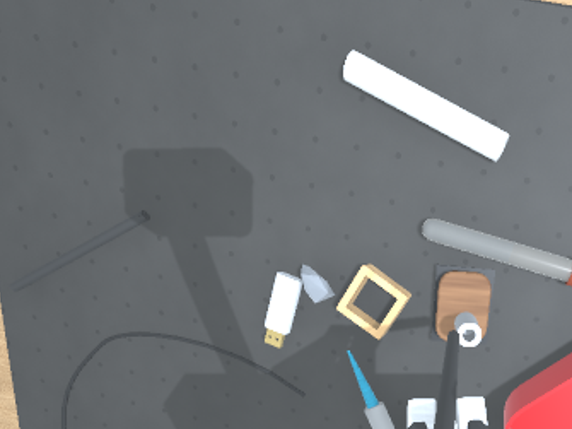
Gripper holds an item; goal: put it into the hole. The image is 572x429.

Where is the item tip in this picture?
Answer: (453,336)
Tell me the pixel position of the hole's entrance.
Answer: (469,335)
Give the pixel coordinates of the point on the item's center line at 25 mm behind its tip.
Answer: (452,347)
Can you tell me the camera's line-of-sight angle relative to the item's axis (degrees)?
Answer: 13.6
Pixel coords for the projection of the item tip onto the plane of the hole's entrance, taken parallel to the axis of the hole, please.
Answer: (453,333)
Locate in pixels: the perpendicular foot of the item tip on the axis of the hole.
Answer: (470,337)
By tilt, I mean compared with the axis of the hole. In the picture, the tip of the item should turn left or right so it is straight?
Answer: left
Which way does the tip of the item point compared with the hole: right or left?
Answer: Right
